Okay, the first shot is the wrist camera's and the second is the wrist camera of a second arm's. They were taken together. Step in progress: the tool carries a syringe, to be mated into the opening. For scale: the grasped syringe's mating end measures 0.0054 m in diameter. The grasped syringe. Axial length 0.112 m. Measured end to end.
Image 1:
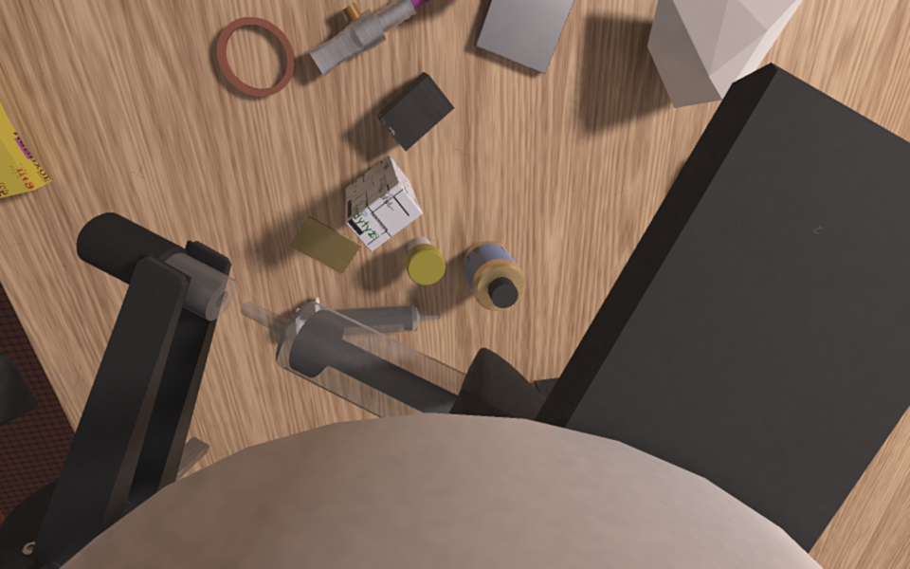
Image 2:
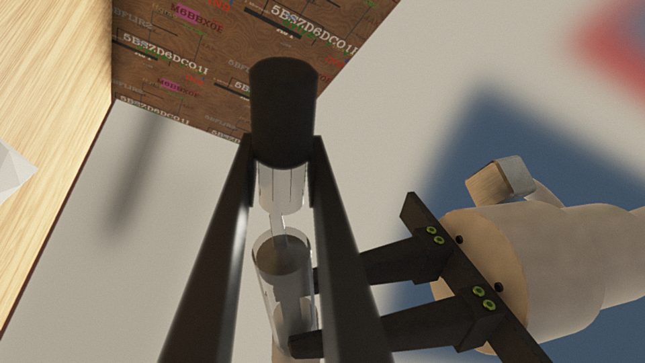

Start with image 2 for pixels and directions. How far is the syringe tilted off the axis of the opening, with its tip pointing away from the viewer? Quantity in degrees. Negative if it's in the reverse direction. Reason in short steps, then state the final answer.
Tip at (275, 215)
50 mm back along its center line: (288, 291)
If it were straight, that would be at (275, 301)
The difference has a component of 9.5 px away from the viewer
At about 2.06 px/mm, that's 9.5 / 2.06 = 4.6 mm
Its tail end leans asin(4.6 / 50) = 5° that way, so its tip points toward the viewer
So: -5

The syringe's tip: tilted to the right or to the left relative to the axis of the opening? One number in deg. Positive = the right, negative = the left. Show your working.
Tip at (275, 215)
50 mm back along its center line: (288, 291)
If it were straight, that would be at (275, 301)
The difference has a component of 13.1 px to the right
At about 2.4 px/mm, that's 13.1 / 2.4 = 5.5 mm
Its tail end leans asin(5.5 / 50) = 6° that way, so its tip points to the left
So: -6

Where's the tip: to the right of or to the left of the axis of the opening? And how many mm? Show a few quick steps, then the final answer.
Tip at (275, 215), opening at (281, 199)
Gap along the axis ≈ 6.9 mm
Pushed straight in, it lands at (275, 199)
Its miss has a component of 5.8 px to the left
Scale that way ≈ 3.14 px/mm
Offset = 5.8 / 3.14 = 1.8 mm
So: 1.8 mm left
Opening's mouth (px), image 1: (221, 299)
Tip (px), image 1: (245, 307)
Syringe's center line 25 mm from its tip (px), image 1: (314, 341)
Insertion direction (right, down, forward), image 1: [-0.89, -0.45, 0.04]
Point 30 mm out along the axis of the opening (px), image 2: (280, 260)
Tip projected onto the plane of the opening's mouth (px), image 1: (225, 297)

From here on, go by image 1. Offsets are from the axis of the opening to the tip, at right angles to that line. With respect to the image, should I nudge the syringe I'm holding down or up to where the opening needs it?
down

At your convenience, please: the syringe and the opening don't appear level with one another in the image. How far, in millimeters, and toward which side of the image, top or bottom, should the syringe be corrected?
Toward the bottom, 1.1 mm
